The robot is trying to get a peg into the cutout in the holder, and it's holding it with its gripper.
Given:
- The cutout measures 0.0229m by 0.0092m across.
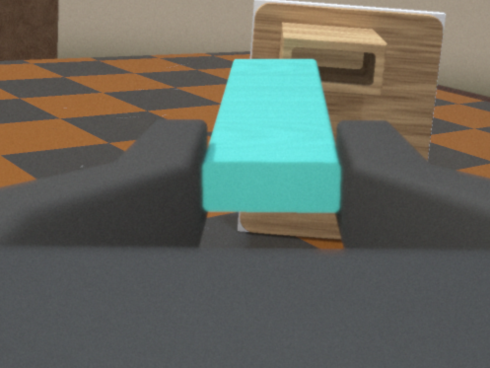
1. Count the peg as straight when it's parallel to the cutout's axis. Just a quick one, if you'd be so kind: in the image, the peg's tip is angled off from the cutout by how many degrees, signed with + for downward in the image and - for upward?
-2.0°
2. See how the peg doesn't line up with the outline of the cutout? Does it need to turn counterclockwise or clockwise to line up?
clockwise
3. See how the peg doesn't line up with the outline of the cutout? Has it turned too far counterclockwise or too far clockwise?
counterclockwise
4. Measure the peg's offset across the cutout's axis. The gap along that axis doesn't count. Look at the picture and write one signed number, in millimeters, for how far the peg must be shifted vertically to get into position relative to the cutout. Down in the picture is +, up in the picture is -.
-1.7 mm
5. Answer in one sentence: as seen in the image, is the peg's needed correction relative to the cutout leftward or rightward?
Its needed correction is rightward.
